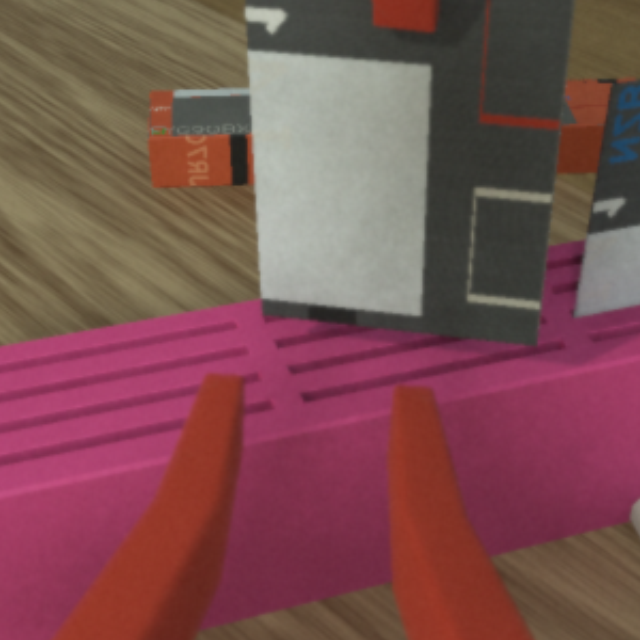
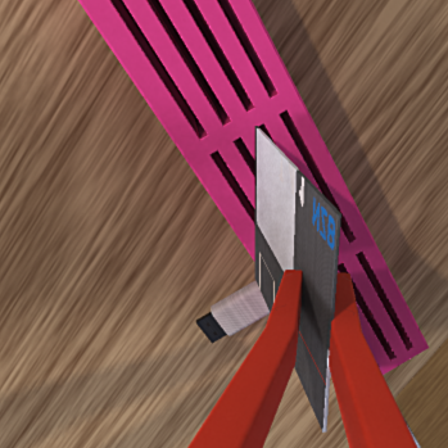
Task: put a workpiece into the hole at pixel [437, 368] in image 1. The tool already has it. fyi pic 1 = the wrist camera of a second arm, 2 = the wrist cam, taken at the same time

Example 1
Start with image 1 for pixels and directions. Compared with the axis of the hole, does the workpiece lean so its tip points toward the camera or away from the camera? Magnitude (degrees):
Toward, 2.5°
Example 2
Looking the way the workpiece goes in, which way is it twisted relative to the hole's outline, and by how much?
Clockwise, 30.6°
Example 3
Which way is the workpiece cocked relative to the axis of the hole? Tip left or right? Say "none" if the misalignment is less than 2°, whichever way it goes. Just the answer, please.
none
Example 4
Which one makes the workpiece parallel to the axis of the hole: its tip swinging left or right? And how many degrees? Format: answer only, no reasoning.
Left, 1.2°
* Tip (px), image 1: [397, 329]
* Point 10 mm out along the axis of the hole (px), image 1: [440, 328]
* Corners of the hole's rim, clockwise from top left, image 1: [300, 392], [561, 338], [567, 346], [305, 401]
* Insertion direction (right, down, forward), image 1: [-0.03, 0.75, 0.66]
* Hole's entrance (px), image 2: [256, 219]
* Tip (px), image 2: [256, 206]
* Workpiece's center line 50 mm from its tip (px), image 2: [291, 266]
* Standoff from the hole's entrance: 9.4 mm
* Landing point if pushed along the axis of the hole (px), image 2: [252, 197]
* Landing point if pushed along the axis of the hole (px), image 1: [395, 368]
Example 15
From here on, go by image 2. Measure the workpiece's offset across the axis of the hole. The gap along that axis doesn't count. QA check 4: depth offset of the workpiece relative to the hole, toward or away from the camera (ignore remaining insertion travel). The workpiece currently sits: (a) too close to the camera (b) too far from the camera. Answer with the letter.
a
